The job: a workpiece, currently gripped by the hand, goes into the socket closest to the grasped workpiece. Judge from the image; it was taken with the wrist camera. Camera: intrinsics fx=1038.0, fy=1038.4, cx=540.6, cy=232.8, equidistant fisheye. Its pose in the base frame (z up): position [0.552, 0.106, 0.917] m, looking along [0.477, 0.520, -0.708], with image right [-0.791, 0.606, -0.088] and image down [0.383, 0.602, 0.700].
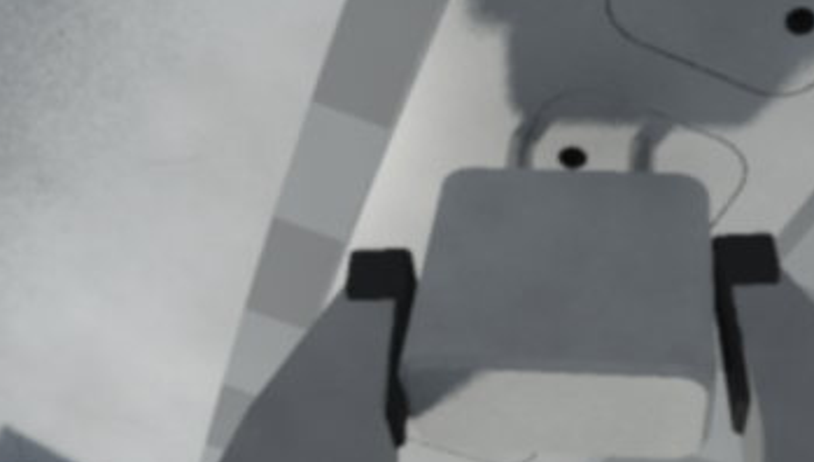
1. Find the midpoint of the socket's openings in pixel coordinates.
(626, 178)

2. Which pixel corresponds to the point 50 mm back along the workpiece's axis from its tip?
(557, 403)

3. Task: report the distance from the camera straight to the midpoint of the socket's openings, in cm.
16.8 cm

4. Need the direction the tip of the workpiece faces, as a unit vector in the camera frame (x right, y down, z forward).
[0.09, -0.70, 0.71]

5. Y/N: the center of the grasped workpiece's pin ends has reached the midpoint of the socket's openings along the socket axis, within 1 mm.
yes

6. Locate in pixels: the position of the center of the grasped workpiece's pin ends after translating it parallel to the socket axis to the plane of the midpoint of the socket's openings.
(582, 144)

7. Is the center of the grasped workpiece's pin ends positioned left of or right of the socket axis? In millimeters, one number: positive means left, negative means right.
7.4

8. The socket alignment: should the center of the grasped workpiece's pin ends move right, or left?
right

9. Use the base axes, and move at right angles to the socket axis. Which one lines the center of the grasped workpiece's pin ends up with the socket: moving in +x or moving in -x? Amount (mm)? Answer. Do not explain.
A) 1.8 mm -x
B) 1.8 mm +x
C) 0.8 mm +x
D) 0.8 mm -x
A

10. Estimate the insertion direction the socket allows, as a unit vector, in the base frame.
[0.00, 0.00, -1.00]

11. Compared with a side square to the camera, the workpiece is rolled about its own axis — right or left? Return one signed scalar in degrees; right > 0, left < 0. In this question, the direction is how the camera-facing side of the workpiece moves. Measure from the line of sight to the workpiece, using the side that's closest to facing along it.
-4.9

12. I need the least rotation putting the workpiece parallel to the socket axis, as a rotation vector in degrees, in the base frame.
[0, 0, 0]

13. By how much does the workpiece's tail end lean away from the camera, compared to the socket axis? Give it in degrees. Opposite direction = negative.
0.0

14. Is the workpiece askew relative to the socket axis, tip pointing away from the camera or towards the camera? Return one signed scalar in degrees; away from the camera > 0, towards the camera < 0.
0.0

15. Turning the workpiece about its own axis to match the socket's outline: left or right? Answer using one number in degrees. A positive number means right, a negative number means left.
24.7

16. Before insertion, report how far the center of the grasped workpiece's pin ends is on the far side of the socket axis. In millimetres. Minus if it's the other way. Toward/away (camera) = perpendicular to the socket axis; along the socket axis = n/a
-6.5
